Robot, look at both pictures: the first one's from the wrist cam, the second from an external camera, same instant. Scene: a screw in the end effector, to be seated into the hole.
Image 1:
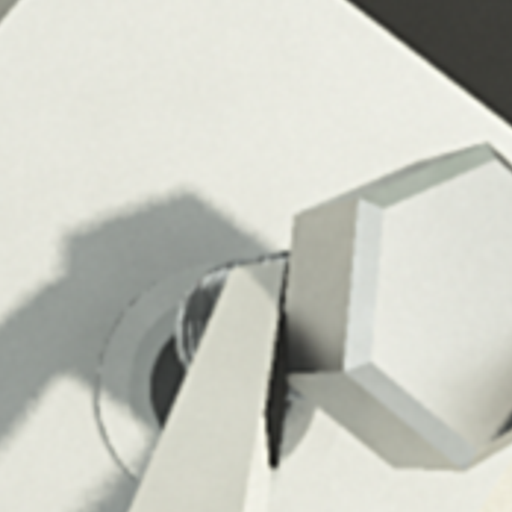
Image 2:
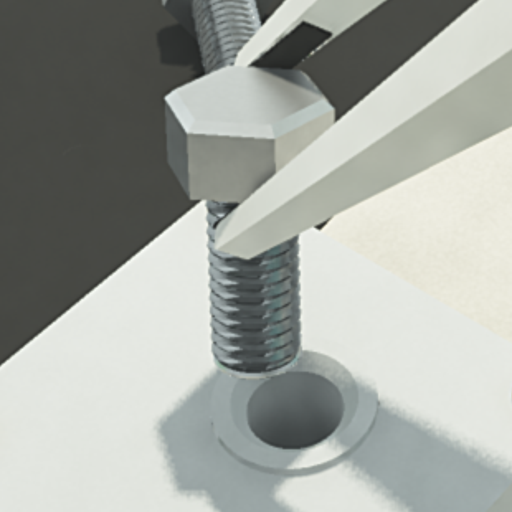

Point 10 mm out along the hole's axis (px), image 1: (239, 383)
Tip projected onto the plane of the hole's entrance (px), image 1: (224, 337)
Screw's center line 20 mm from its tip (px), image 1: (352, 317)
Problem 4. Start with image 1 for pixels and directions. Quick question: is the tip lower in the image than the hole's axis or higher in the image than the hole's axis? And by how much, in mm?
4 mm higher
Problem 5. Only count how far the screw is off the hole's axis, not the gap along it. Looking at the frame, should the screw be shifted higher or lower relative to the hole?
Lower
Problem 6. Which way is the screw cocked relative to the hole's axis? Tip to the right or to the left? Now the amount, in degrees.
17° left
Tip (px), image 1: (237, 331)
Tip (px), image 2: (257, 356)
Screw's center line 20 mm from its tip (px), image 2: (252, 221)
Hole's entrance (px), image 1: (225, 386)
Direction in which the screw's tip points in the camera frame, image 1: [-0.54, 0.14, 0.83]
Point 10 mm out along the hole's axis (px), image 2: (290, 350)
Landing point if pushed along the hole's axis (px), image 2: (261, 399)
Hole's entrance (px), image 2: (294, 399)
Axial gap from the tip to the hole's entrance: 9 mm
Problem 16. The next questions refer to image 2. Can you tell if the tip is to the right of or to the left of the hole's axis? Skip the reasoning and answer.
Left
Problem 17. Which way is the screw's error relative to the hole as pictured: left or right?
Left
